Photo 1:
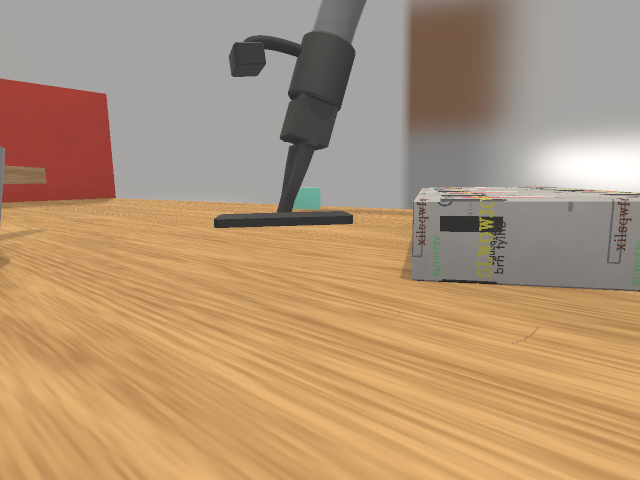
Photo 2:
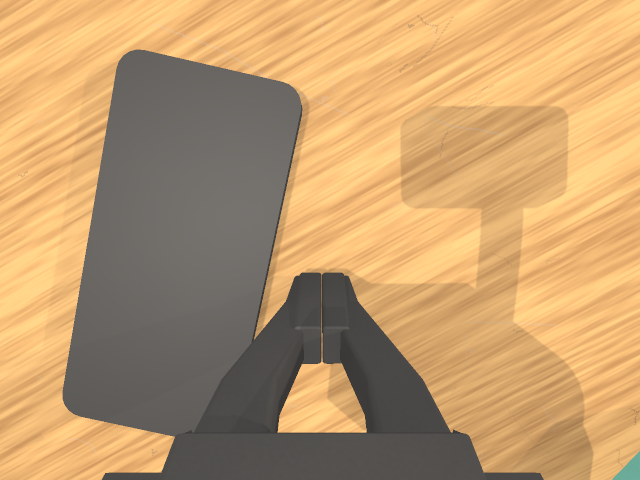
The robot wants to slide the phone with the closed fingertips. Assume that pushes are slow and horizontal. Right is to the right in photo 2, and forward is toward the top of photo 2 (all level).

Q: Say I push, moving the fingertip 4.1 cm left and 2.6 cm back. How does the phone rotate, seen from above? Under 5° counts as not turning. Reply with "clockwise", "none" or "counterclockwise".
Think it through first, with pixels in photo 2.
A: The push goes from (321, 288) to (215, 355).
In photo 2, it goes mostly left.
The center of mass is at (181, 254).
The push's line passes below the center of mass.
Pushing left, below the center of mass, turns it clockwise.
Answer: clockwise
